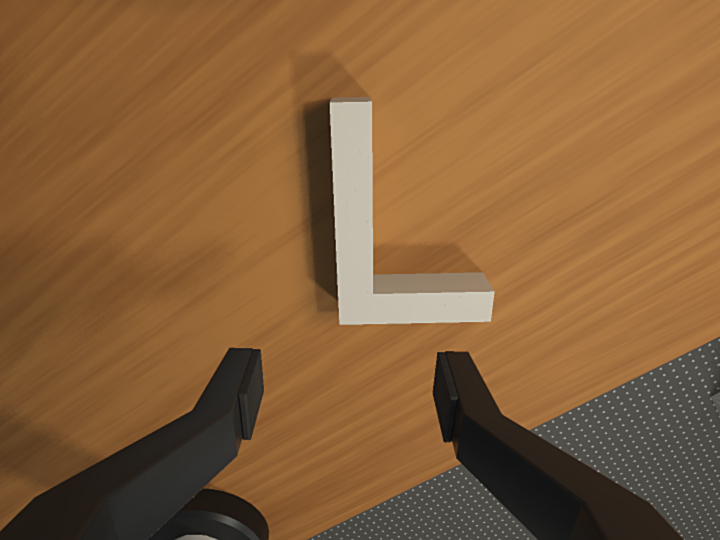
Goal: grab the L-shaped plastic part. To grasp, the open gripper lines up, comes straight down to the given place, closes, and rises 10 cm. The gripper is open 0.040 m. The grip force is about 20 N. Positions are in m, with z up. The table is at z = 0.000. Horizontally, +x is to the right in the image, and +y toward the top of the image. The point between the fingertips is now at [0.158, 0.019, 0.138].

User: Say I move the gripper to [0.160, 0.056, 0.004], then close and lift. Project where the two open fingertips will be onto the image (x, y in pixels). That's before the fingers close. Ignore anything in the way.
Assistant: [313, 124] and [399, 126]

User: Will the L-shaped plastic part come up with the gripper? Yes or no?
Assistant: Yes

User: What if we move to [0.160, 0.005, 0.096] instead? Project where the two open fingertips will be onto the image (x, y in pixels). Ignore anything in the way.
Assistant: [295, 324] and [417, 326]

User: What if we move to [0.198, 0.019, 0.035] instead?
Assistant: [398, 221] and [489, 223]

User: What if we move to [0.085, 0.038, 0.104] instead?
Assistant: [20, 241] and [164, 244]

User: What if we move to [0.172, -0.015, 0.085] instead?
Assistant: [337, 354] and [445, 356]

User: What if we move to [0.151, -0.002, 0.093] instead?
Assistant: [272, 338] and [389, 340]

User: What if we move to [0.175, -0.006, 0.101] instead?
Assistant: [343, 361] and [464, 362]

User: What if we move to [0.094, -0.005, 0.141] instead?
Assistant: [12, 460] and [174, 462]
